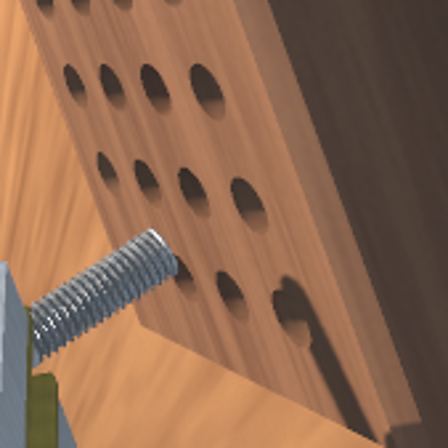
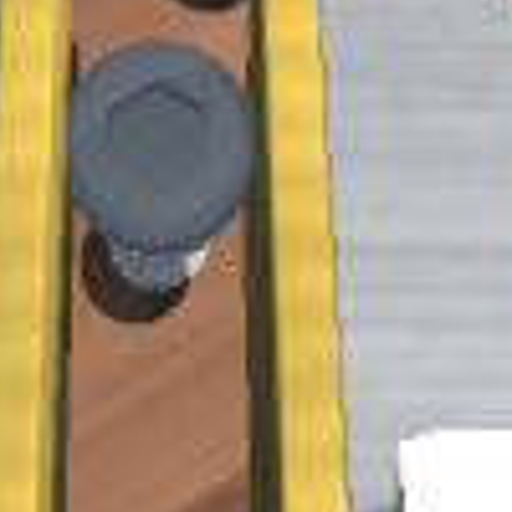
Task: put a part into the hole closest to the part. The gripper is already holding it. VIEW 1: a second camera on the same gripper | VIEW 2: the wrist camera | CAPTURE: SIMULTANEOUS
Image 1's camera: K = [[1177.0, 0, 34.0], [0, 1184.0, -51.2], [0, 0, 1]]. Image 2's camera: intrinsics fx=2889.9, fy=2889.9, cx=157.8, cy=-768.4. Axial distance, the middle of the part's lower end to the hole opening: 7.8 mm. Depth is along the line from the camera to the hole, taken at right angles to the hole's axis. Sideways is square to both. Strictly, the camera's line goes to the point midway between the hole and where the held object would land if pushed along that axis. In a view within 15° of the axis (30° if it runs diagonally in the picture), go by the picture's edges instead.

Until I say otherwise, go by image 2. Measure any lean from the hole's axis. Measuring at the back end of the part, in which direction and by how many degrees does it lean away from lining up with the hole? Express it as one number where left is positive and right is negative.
+7°
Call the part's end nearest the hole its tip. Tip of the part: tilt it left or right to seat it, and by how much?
Left by 7°
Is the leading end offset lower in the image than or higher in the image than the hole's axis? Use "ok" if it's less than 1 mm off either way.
ok
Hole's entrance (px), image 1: [249, 206]
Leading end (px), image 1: [163, 250]
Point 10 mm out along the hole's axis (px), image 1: [138, 262]
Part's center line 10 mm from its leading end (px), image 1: [50, 323]
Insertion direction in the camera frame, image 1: [0.88, -0.34, 0.34]
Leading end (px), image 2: [158, 237]
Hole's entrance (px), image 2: [135, 264]
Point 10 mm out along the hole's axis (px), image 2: [167, 228]
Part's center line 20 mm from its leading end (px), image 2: [158, 158]
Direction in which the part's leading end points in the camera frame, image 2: [0.00, 0.44, 0.90]
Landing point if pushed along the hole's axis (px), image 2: [134, 264]
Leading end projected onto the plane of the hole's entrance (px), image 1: [249, 206]
